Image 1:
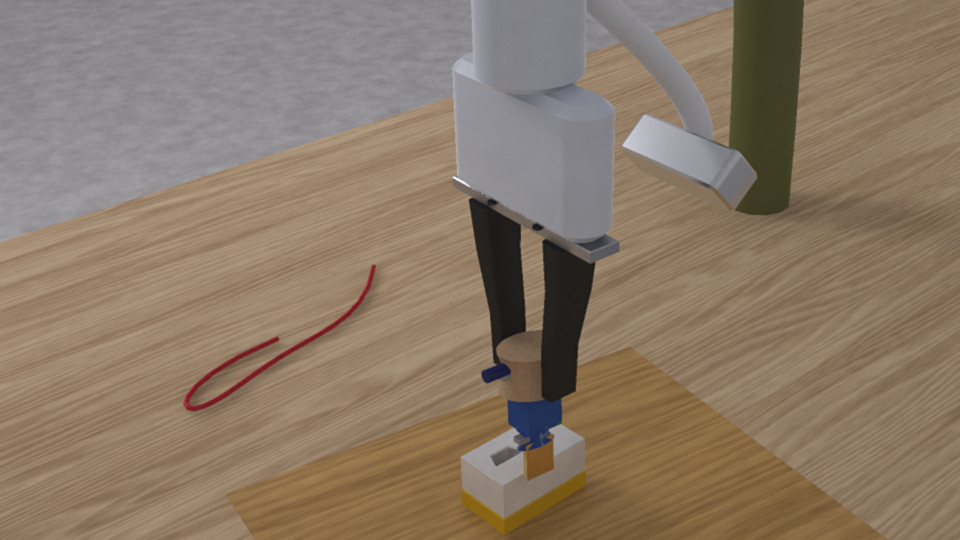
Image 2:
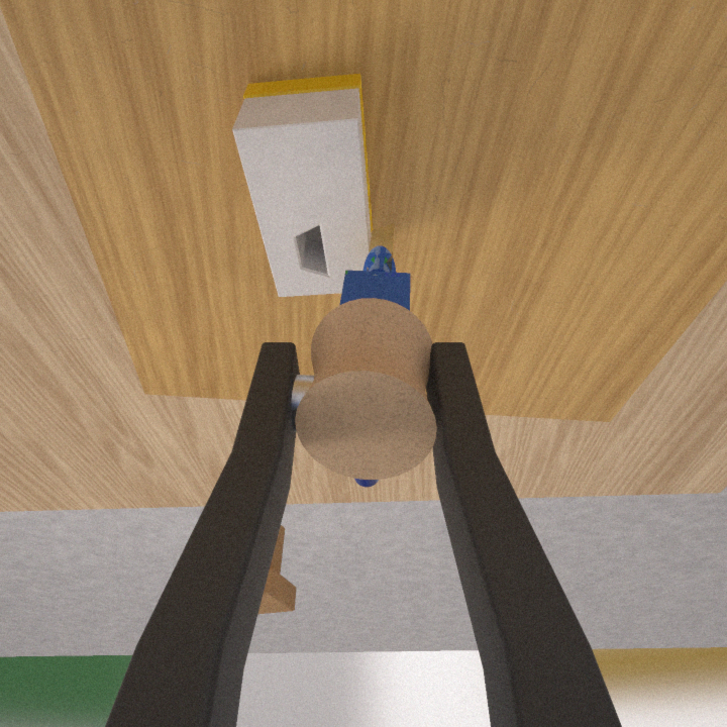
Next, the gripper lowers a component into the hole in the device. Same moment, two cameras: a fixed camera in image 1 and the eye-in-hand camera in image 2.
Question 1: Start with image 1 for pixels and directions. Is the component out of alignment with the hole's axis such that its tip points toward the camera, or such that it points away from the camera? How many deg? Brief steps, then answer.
If it were straight, the component would be seen about 52° from end-on
It's seen about 57° from end-on
Its rear end leans 57 - 52 = 5° away from the camera, so its tip points toward the camera
Final answer: toward, 5 degrees
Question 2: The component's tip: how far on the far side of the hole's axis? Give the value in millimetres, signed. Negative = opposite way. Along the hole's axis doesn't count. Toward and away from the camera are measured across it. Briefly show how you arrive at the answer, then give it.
Image 1: tip at [536, 472], hole at [504, 454]
Image 2: tip at [382, 245], hole at [311, 252]
Let g be the gap along the axis, d the offset away from image 1's camera, and s the offset to the right in image 1
s ≈ 16.5 mm
In image 1 it looks -9.6 mm out along the axis: 0.8 g + 0.61 d - 0.01 s = -9.6
In image 2 it looks 22.2 mm across the axis (right is positive): -0.89 d + 0.46 s = 22.2
Solving: g = 0.7 mm, d = -16.4 mm
Final answer: -16.4
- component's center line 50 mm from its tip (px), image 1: [534, 387]
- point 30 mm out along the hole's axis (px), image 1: [503, 407]
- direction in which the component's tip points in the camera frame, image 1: [0.04, 0.91, 0.40]
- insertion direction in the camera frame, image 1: [0.04, 0.87, 0.48]
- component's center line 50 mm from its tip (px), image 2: [372, 355]
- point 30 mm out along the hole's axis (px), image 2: [304, 315]
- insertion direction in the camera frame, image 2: [0.00, -0.75, 0.66]
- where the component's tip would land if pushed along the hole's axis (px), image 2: [382, 244]
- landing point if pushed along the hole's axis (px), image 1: [536, 473]
